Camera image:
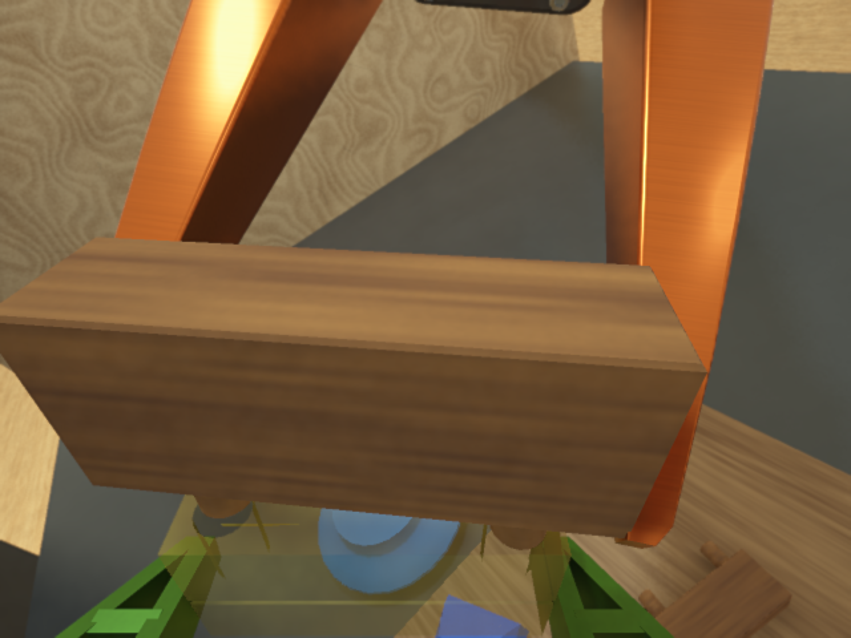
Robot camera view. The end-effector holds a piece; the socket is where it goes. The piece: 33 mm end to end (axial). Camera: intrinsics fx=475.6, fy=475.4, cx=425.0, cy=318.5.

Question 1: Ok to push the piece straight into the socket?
No. Roll the piece 6° counterclockwise, as seen from its back end. Then slide it straight in.
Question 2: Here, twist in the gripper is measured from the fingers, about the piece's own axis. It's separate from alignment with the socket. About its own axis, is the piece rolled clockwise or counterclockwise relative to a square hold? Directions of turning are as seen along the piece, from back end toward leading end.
counterclockwise
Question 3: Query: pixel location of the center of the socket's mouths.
(369, 510)
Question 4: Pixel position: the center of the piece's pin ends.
(369, 509)
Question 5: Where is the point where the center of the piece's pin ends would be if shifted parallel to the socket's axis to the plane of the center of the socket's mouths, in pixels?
(369, 510)
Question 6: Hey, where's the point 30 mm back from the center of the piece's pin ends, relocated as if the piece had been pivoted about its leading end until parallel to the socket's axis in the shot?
(344, 313)
